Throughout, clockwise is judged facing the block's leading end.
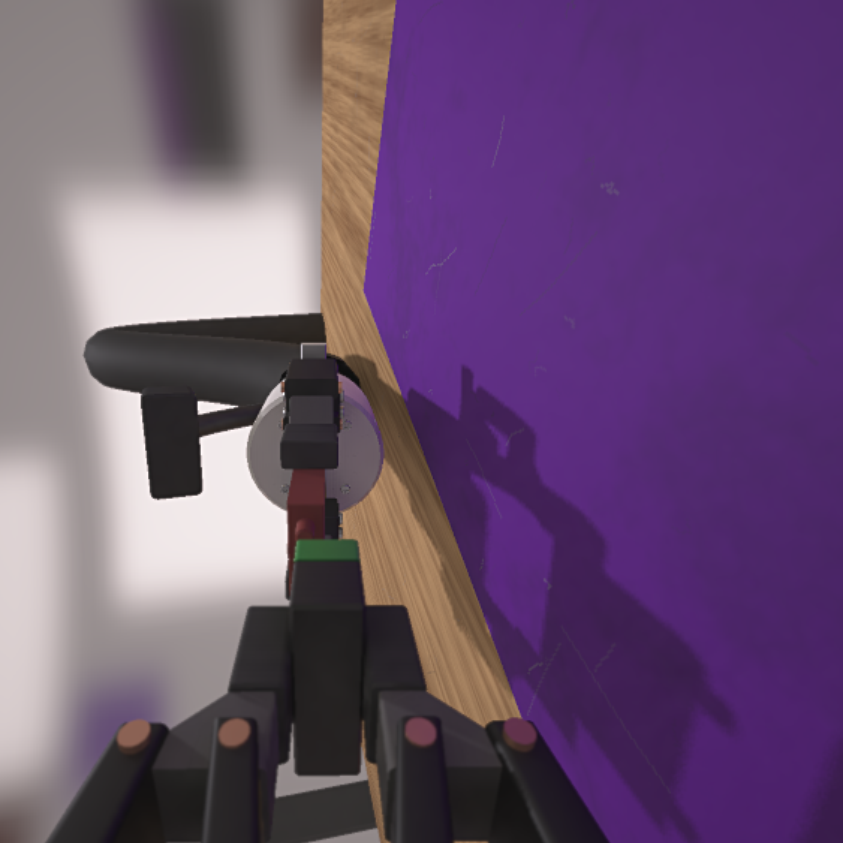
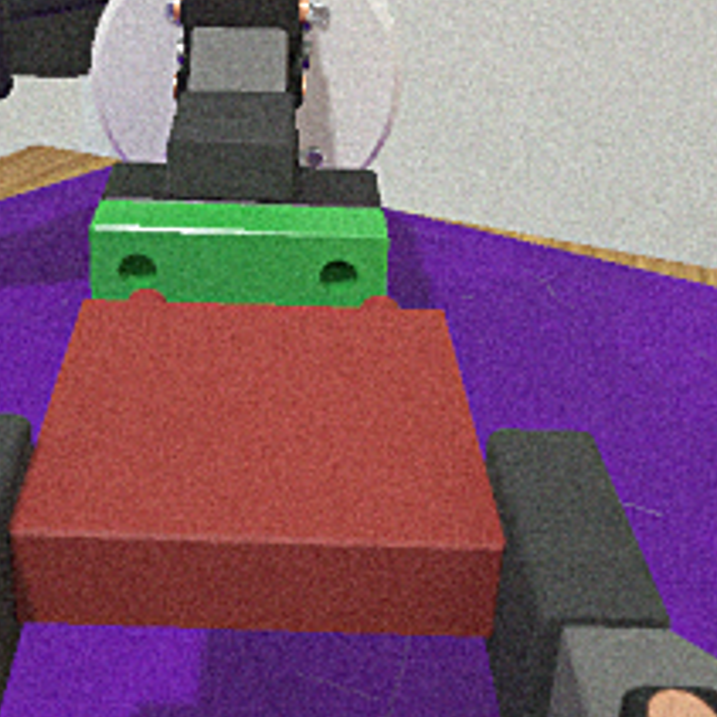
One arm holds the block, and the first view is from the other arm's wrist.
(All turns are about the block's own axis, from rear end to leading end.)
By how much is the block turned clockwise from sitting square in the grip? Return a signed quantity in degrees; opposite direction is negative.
0

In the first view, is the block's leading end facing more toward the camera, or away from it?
toward
